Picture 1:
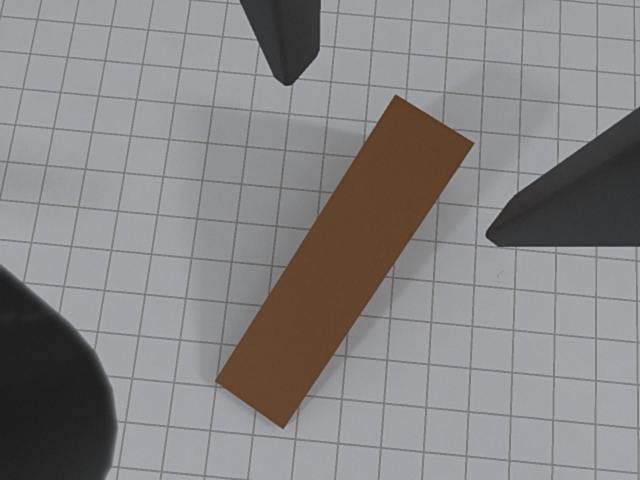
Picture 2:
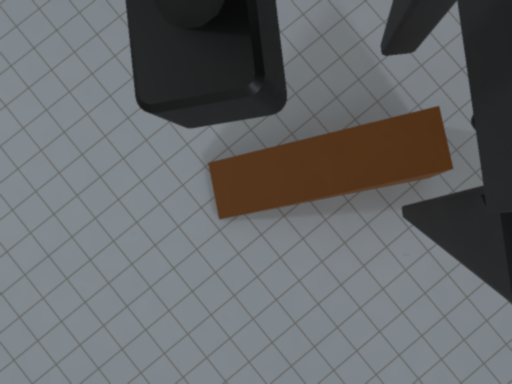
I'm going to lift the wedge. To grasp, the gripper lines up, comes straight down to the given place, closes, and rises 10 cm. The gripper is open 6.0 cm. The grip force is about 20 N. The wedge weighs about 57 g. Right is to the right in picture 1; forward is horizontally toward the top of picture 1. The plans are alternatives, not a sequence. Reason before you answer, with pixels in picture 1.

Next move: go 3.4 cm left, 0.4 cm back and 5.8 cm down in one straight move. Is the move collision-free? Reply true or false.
Path of the gripper's tip: [399, 141] to [278, 211]
Height above the table: 6.6 cm to 0.8 cm
After 4.8 cm, a finger hits the wedge at [391, 241].
Answer: false

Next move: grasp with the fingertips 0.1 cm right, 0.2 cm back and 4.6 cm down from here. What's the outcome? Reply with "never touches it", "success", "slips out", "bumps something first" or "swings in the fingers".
Open fingertips: [311, 141] and [454, 251]
Their height above the table: 2.1 cm
Way in: clear.
The fingers overlap it by 1.2 cm from their tips.
Width at the pads: 2.9 cm
Once gripped, the pads press on it about 5° from head-on.
Weight: about 57 g
Center of mass: [360, 235], 1.4 cm horizontally from the middle of where it's gripped
The pads can hold that.
Answer: success

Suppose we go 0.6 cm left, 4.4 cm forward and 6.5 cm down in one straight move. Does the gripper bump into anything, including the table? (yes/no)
Path of the gripper's tip: [399, 141] to [355, 91]
Height above the table: 6.6 cm to 0.1 cm
After 3.7 cm, a finger hits the wedge at [464, 158].
Answer: yes

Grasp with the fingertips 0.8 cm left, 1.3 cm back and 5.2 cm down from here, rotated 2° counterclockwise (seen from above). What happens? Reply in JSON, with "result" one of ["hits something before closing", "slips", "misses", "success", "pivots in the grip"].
Open fingertips: [282, 182] and [426, 285]
Their height above the table: 1.4 cm
Way in: clear.
The fingers overlap it by 1.3 cm from their tips.
Width at the pads: 2.8 cm
Once gripped, the pads press on it head-on.
Weight: about 57 g
Center of mass: [360, 235], 0.1 cm horizontally from the middle of where it's gripped
The pads can hold that.
Answer: {"result": "success"}

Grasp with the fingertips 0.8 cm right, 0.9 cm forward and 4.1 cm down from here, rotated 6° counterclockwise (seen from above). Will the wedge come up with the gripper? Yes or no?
Open fingertips: [324, 114] and [482, 208]
Their height above the table: 2.5 cm
Way in: clear.
The fingers overlap it by 1.1 cm from their tips.
Width at the pads: 2.8 cm
Once gripped, the pads press on it head-on.
Weight: about 57 g
Center of mass: [360, 235], 2.6 cm horizontally from the middle of where it's gripped
The pads can hold that.
Answer: Yes
